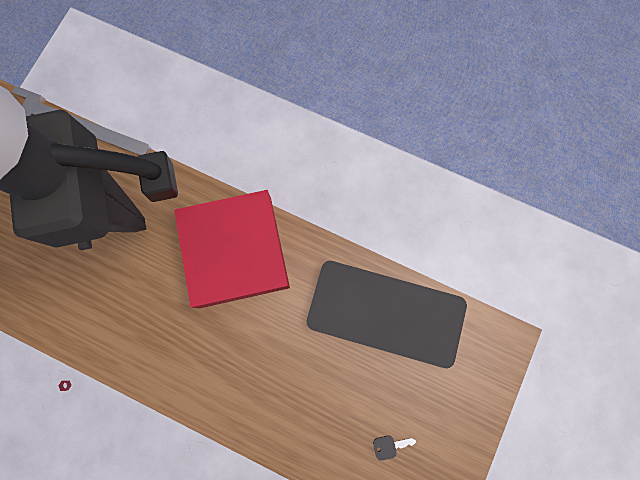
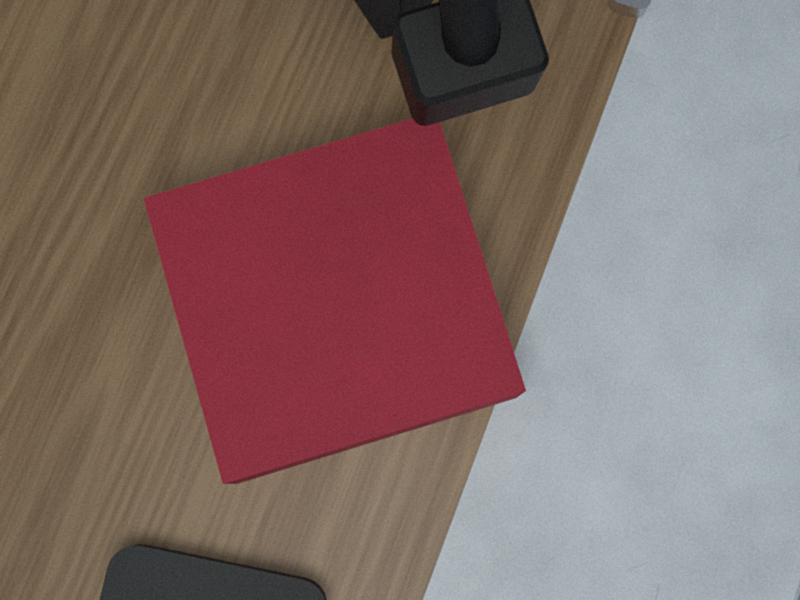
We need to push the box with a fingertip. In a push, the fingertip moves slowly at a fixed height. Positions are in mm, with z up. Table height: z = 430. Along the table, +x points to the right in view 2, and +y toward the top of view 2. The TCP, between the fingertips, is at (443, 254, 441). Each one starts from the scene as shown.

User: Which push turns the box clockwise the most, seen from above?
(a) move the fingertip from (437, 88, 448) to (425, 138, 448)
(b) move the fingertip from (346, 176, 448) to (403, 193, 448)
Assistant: (b)

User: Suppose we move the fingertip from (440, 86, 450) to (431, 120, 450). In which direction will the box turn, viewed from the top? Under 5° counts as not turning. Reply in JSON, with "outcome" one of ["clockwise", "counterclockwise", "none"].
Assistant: {"outcome": "none"}

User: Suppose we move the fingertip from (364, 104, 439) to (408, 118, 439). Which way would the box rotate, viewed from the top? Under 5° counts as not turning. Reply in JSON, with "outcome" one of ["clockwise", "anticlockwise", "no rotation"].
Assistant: {"outcome": "anticlockwise"}

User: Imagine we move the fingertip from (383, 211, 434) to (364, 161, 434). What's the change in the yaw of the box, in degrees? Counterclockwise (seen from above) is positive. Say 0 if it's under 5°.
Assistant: 25

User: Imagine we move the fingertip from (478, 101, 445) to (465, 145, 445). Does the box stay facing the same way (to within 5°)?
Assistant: No.

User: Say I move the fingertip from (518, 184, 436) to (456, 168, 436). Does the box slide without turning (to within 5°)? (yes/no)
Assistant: yes

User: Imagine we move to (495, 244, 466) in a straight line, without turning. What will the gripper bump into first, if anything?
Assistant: Nothing

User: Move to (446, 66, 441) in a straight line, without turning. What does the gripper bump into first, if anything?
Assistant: The box

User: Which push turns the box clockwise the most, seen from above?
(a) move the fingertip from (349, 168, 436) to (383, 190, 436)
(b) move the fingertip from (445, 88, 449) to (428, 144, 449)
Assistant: (a)

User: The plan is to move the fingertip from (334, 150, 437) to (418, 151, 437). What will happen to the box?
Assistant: It slides along with almost no turn.

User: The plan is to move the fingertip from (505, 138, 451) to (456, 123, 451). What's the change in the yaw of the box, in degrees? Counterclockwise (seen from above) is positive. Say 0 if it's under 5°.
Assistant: -18

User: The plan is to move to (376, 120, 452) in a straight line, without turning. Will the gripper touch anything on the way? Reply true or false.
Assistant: true

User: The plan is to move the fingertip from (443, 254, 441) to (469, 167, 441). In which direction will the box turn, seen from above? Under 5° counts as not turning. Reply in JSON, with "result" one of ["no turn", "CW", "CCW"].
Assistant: {"result": "CW"}

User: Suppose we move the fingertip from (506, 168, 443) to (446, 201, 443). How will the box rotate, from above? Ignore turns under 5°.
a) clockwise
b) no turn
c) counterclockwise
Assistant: c
